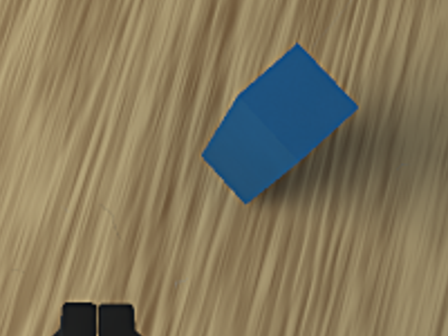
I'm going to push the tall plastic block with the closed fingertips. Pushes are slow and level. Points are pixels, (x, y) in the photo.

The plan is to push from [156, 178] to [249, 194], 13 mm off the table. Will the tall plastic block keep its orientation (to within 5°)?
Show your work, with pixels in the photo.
In the photo, it goes mostly right.
The center of mass is at [267, 135]. Projected to the push's height, it's at [251, 154].
The push's line passes below the center of mass.
Pushing right, below the center of mass, turns it counterclockwise.
Answer: No
